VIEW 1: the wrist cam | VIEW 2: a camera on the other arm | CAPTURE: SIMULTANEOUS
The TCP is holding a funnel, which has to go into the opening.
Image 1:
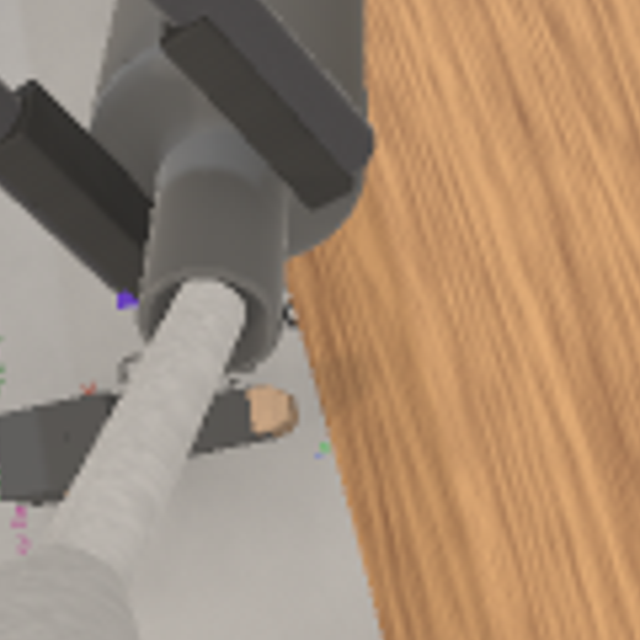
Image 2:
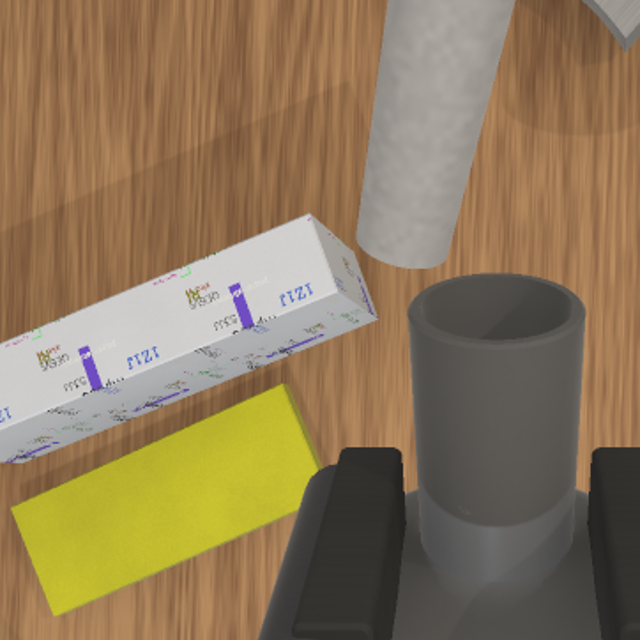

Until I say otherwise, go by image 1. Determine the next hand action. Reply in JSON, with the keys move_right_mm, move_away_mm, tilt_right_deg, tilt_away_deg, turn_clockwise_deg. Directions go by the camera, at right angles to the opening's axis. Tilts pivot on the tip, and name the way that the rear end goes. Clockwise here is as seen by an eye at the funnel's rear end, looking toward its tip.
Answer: {"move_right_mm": -0.2, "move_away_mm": 13.2, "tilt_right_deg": 14, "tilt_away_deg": -5, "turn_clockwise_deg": 0}
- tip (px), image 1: (212, 305)
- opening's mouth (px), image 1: (208, 325)
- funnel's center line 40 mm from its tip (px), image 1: (89, 556)
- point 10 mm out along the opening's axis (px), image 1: (202, 377)
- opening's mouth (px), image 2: (496, 306)
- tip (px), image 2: (402, 244)
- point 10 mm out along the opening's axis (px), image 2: (496, 215)
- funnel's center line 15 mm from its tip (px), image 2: (434, 84)
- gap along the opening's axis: 10.6 mm
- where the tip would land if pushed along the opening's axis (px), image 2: (408, 346)
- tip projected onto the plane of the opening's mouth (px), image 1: (218, 250)
